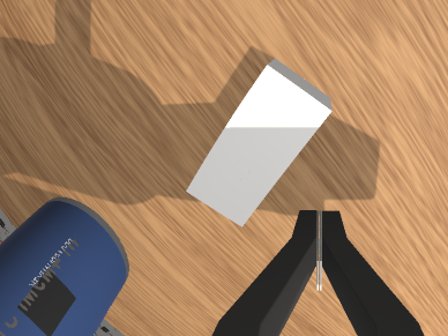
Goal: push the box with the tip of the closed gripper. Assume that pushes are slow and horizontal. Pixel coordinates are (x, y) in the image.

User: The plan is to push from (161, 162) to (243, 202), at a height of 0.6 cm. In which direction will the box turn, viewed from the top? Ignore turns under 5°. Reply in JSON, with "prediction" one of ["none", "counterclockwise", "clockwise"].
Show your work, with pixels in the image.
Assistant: In the image, it goes mostly right.
The center of mass is at (256, 144). Projected to the push's height, it's at (258, 140).
The push's line passes below the center of mass.
Pushing right, below the center of mass, turns it counterclockwise.
Answer: {"prediction": "counterclockwise"}
